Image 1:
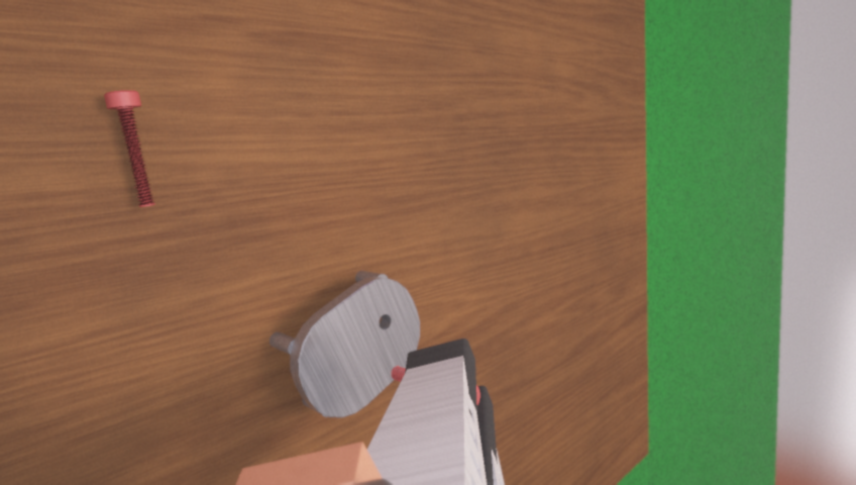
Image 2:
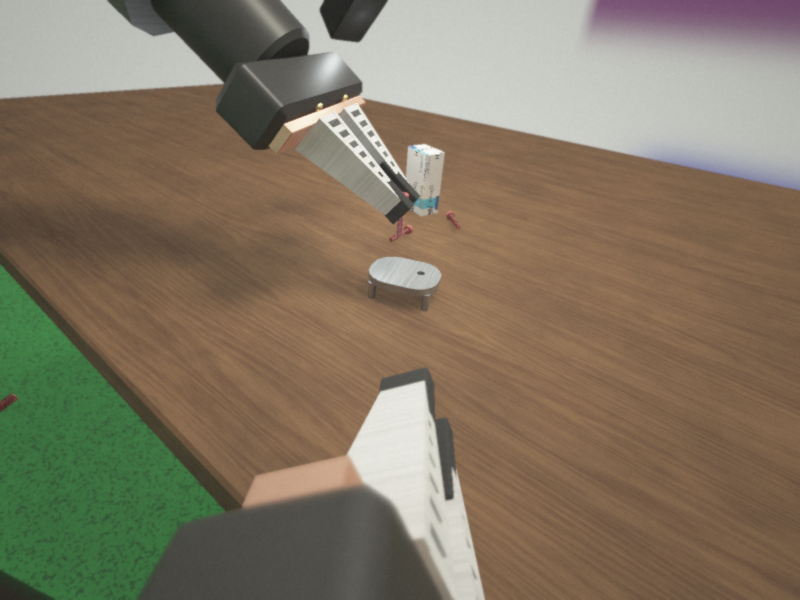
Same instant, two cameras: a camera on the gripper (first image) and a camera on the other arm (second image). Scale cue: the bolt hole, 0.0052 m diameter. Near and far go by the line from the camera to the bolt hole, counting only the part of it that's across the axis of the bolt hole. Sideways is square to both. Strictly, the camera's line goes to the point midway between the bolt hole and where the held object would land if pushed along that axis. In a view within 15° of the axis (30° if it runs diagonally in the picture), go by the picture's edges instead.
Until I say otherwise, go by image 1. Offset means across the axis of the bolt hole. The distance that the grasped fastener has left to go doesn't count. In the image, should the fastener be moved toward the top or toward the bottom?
Top
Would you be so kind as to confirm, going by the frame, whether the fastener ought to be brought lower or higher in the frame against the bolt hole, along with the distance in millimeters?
Higher, 13.3 mm
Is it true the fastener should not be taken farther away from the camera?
No
